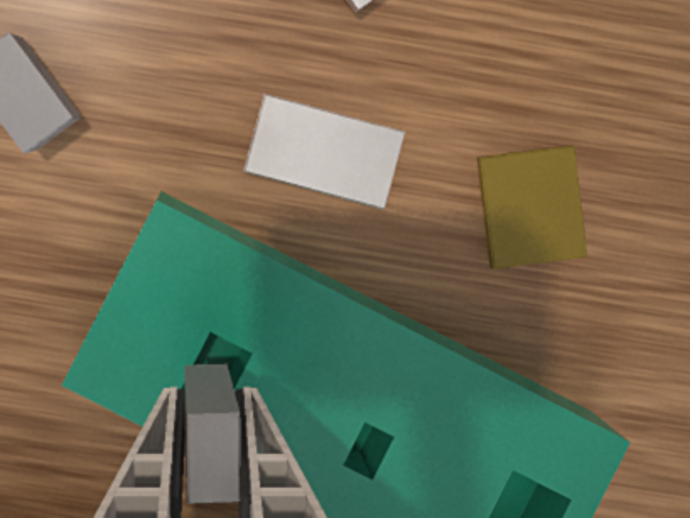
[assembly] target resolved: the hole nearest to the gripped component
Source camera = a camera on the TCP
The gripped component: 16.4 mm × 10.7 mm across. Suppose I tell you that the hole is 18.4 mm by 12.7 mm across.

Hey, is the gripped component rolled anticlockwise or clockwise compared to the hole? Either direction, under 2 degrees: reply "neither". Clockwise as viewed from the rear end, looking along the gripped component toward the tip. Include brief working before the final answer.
Across its tip, its midline runs from (186, 398) to (224, 397)
Matched to the hole, that would run from (188, 389) to (222, 406)
So it's rolled about 27° anticlockwise
So: anticlockwise

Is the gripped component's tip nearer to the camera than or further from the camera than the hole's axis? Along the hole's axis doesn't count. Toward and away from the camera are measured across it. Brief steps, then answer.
Tip at (205, 398), hole at (215, 373)
Gap along the axis ≈ 6.6 mm
Pushed straight in, it lands at (205, 384)
Its miss has a component of 10.4 px further from the camera
Scale that way ≈ 3.78 px/mm
Offset = 10.4 / 3.78 = 2.8 mm
So: further

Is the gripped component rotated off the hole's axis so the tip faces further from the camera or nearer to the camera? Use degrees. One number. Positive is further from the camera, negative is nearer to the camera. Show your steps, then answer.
If it were straight, the gripped component would be seen about 29° from end-on
It's seen about 21° from end-on
Its rear end leans 29 - 21 = 8° nearer to the camera, so its tip points further from the camera
So: +8
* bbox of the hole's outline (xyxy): [178, 331, 252, 415]
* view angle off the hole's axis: 27 degrees
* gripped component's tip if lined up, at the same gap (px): (216, 386)
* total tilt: 8 degrees
